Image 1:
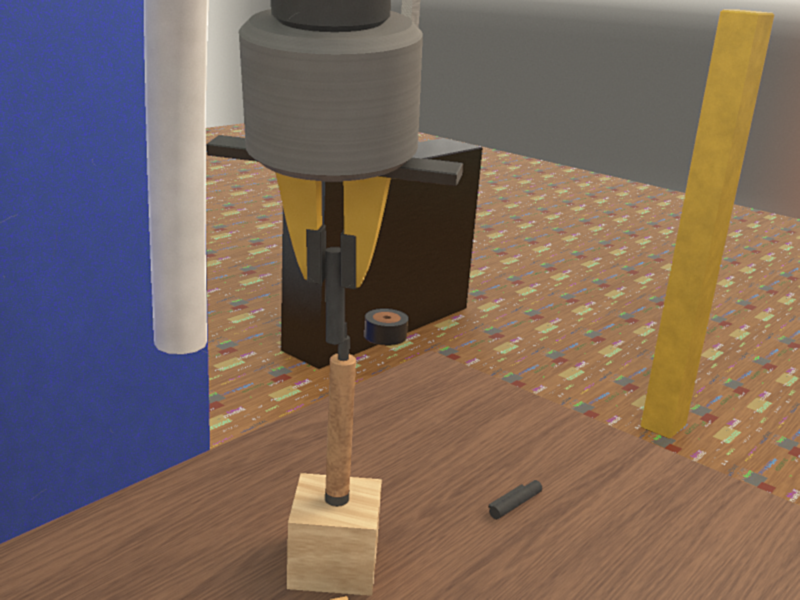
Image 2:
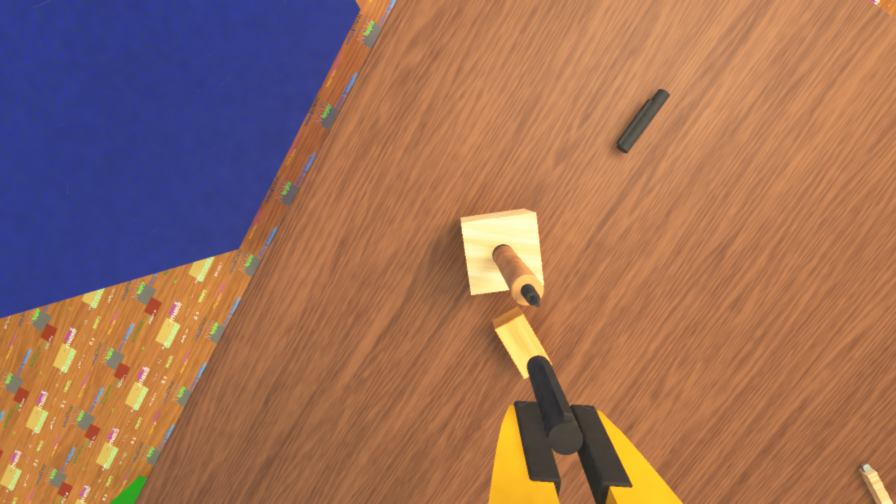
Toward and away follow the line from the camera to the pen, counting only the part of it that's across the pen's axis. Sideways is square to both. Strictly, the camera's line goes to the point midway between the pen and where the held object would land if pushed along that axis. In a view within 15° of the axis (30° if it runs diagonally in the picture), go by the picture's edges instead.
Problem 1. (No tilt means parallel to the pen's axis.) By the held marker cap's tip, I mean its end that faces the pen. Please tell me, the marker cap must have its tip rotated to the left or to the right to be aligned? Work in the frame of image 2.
To the left.
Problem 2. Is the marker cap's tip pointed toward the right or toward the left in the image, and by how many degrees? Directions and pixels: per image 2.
Toward the right, 2°
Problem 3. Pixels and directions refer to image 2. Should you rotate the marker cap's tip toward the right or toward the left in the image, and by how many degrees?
Toward the left, 2°
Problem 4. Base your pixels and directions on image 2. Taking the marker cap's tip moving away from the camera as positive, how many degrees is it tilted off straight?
3°
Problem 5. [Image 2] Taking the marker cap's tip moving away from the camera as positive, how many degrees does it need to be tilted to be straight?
-3°
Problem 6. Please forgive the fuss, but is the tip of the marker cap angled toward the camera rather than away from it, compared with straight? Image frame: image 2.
No
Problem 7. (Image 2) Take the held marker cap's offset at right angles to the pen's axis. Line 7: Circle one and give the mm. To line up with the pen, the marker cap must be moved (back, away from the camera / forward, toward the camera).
Forward, toward the camera, 22 mm
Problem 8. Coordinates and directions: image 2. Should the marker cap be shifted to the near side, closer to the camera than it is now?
Yes
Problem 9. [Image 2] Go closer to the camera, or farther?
Closer.
